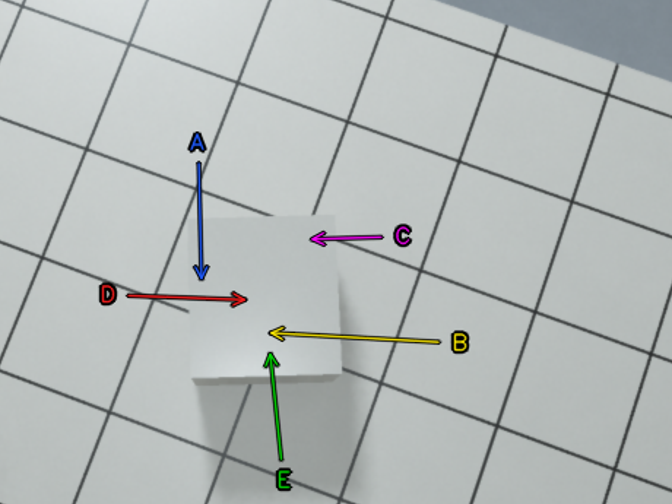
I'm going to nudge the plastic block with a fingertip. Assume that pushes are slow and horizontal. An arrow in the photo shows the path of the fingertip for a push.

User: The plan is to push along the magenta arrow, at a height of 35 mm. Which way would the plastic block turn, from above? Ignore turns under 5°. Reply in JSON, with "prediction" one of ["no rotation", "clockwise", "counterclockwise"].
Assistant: {"prediction": "counterclockwise"}
